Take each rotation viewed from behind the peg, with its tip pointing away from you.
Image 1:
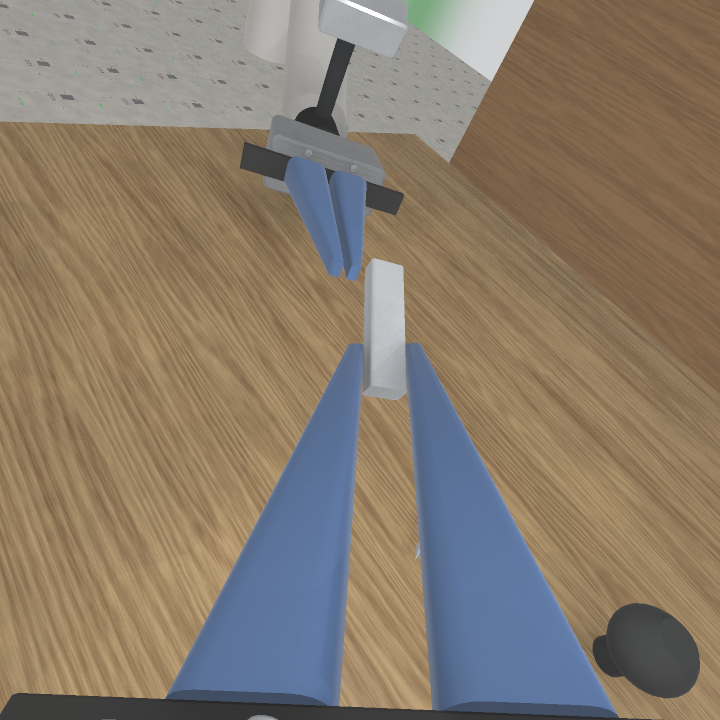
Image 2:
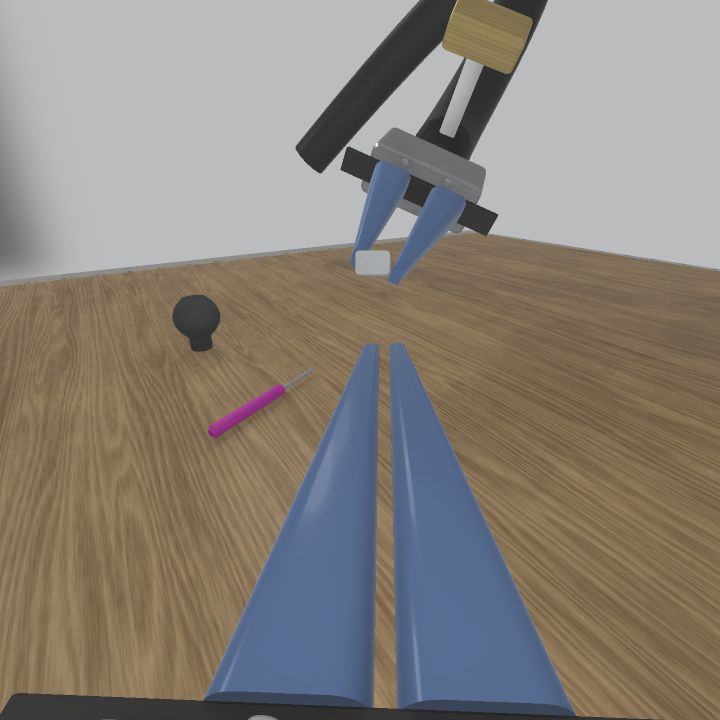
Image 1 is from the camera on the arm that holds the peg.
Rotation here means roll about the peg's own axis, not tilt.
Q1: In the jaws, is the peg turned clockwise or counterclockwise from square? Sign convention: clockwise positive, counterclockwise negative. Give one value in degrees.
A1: 24
